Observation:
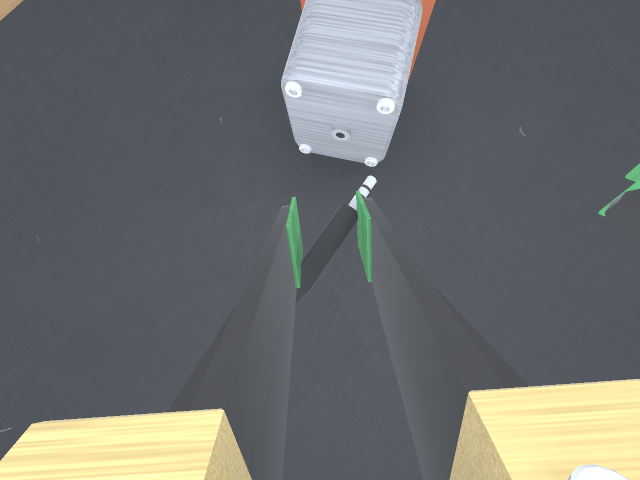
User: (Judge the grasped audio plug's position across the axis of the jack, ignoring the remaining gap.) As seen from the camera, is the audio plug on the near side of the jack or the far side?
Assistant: near
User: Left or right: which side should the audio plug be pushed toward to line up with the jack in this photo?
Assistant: left
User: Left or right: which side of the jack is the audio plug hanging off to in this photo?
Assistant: right
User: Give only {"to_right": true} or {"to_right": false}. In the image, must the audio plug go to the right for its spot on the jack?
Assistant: {"to_right": false}
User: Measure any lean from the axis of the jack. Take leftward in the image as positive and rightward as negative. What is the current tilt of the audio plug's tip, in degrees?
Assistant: -20°
